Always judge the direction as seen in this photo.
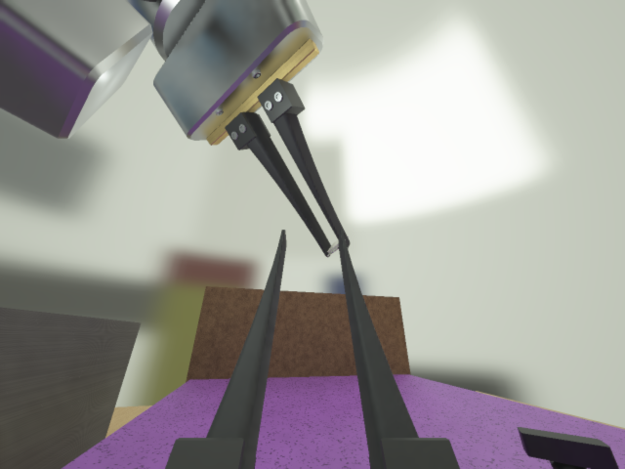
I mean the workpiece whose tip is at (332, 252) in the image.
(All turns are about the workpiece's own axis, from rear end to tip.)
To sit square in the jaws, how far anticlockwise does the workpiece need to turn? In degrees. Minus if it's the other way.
-14
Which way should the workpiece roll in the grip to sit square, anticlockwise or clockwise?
Clockwise
